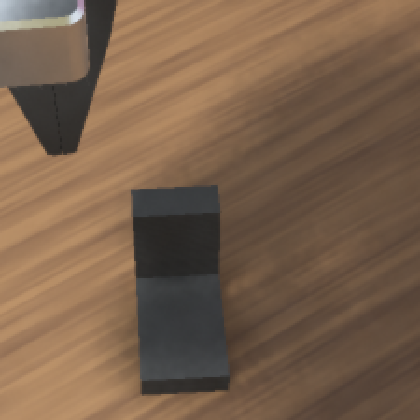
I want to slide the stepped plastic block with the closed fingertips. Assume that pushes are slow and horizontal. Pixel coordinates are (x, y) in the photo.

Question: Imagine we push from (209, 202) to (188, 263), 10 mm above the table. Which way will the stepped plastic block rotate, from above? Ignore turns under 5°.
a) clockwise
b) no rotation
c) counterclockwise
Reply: b
